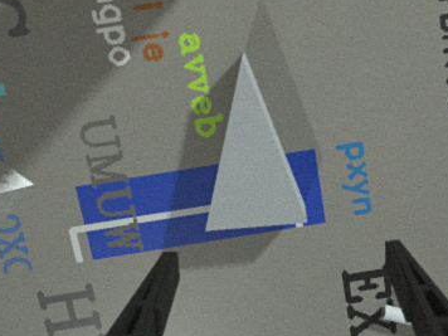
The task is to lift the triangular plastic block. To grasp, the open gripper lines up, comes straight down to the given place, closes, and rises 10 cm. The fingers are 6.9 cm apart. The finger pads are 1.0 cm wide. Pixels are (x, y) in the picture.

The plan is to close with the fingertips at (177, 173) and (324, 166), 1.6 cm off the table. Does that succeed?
Yes.
